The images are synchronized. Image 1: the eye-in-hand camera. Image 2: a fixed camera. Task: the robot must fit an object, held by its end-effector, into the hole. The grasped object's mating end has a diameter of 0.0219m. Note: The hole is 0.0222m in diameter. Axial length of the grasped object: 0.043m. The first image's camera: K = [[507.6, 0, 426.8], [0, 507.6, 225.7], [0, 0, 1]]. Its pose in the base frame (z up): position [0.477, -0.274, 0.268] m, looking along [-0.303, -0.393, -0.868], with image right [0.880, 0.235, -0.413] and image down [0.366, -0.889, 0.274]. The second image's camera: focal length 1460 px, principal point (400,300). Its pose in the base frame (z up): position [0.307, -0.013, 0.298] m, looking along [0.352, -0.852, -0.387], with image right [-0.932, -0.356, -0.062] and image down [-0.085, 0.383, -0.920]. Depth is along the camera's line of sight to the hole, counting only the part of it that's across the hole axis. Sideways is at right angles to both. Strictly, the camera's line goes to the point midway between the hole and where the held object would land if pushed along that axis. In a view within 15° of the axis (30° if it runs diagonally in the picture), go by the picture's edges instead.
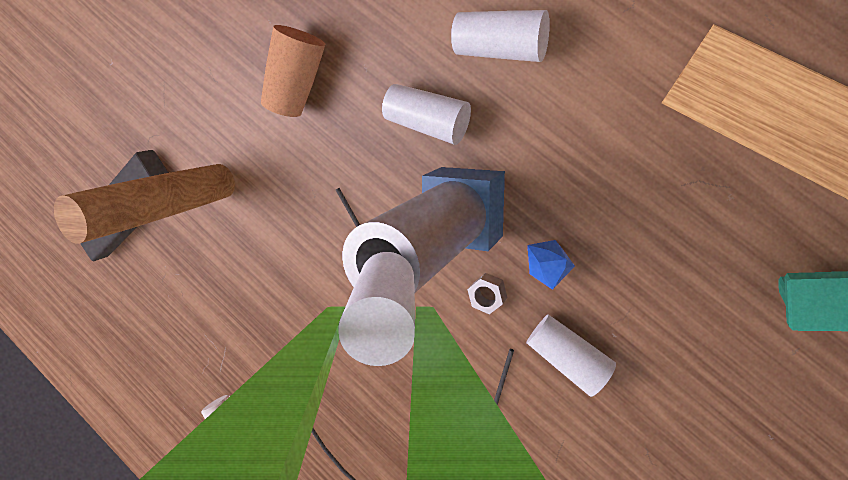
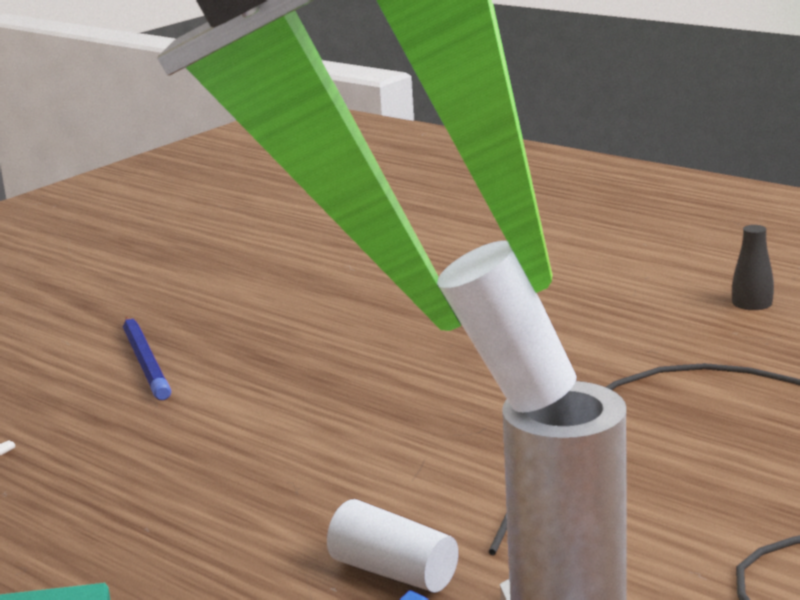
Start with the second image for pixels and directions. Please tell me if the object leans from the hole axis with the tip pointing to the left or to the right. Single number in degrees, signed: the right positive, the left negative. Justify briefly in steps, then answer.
Tip at (543,390)
30 mm back along its center line: (496,303)
If it were straight, that would be at (540,293)
The difference has a component of 45.0 px to the left
At about 3.63 px/mm, that's 45.0 / 3.63 = 12.4 mm
Its back end leans asin(12.4 / 30) = 24° that way, so its tip points to the right
So: 24
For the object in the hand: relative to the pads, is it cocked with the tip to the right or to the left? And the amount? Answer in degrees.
0°
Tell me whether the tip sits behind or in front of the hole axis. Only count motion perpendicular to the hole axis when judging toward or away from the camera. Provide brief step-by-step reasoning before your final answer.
The second image: tip at (543,390), hole at (564,408)
The first image: tip at (387,276), hole at (379,264)
Let g be the gap along the axis, d the offset away from the second image's camera, and s the offset to the right in the second image
s ≈ -5.7 mm
In the second image it looks 4.9 mm out along the axis: 0.89 g + 0.46 d = 4.9
In the first image it looks 5.4 mm across the axis (down is positive): 0.79 d - 0.61 s = 5.4
Solving: g = 4.2 mm, d = 2.4 mm
So: Behind
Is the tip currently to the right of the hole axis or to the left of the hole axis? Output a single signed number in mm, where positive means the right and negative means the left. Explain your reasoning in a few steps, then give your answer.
Tip at (543,390), hole at (564,408)
Gap along the axis ≈ 4.3 mm
Pushed straight in, it lands at (543,404)
Its miss has a component of 20.0 px to the left
Scale that way ≈ 3.54 px/mm
Offset = 20.0 / 3.54 = 5.6 mm
So: -5.6
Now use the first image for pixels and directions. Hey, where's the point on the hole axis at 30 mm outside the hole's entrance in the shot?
(336,294)
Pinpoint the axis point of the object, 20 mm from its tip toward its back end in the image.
(383,299)
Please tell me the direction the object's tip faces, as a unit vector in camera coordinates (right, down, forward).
[0.00, -0.29, 0.96]
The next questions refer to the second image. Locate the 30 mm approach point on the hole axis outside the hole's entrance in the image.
(561,310)
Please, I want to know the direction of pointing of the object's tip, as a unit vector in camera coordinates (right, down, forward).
[0.47, 0.83, 0.31]
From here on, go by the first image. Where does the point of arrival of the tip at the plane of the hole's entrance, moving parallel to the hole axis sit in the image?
(392,272)
